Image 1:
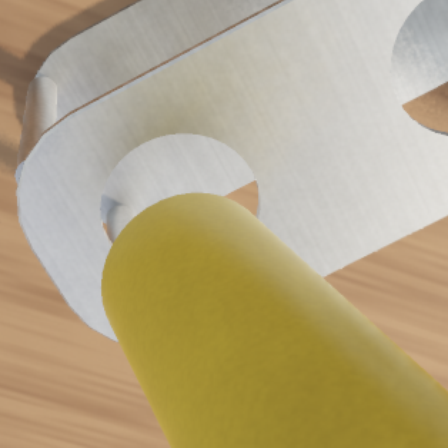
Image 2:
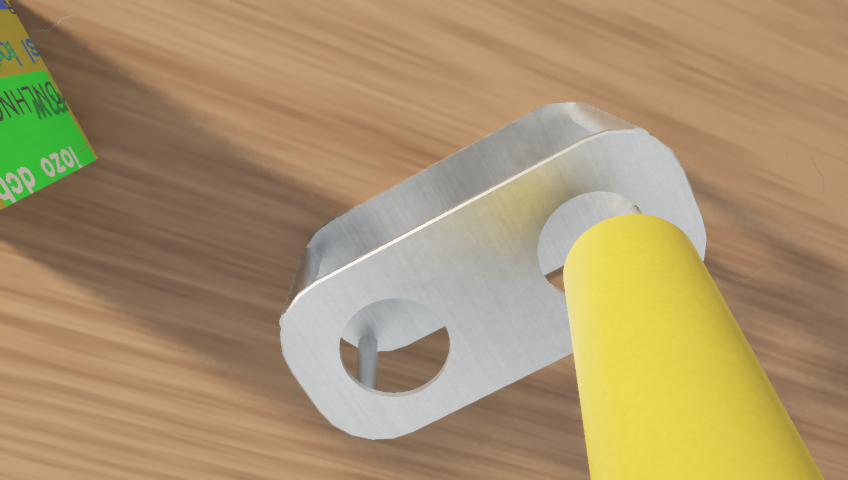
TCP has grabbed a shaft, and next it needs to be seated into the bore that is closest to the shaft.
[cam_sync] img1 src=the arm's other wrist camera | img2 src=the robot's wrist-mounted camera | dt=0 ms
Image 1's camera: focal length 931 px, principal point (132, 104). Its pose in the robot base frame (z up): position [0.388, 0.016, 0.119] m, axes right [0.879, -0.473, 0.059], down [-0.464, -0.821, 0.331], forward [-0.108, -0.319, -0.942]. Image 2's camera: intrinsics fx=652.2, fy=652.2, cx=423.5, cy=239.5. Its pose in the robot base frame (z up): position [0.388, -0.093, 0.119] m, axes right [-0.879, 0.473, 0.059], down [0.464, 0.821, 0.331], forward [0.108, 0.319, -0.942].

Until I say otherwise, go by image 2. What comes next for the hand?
Swing the shaft's rear end 11° right and 6° up in the image, pivoting on its leading end. Shift the shaft 1.1 mm left and 1.5 mm down in the image. Then guide it straight in.

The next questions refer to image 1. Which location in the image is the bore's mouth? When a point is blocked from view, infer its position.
(180, 208)

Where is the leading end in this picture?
(184, 272)

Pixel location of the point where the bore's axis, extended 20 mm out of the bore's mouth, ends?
(199, 285)

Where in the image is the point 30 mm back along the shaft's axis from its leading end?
(282, 402)

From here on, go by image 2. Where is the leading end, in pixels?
(628, 268)

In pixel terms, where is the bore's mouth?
(594, 247)

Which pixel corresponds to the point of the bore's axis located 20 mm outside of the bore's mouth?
(633, 290)

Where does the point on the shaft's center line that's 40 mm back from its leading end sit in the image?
(684, 438)

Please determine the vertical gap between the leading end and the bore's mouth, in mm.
14.4 mm

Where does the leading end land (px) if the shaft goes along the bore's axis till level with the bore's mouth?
(600, 239)

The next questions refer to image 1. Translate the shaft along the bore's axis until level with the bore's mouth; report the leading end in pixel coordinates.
(172, 219)

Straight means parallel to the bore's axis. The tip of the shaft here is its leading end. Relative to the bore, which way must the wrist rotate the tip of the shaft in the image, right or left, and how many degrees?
Right, 12 degrees

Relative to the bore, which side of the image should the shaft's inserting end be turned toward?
Right
